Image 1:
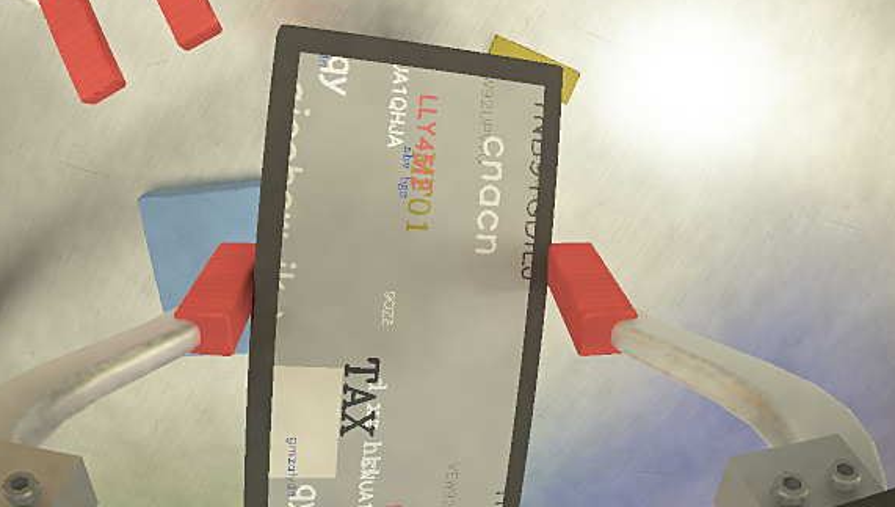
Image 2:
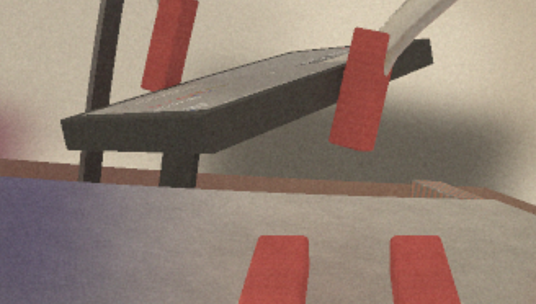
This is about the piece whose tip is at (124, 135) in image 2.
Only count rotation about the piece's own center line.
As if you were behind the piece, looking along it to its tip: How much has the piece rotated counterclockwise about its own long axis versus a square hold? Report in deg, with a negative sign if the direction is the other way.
-16.2

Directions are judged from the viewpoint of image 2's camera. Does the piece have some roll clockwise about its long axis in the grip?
no

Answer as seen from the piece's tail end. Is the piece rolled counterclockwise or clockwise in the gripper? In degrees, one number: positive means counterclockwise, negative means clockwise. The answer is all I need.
-16.2
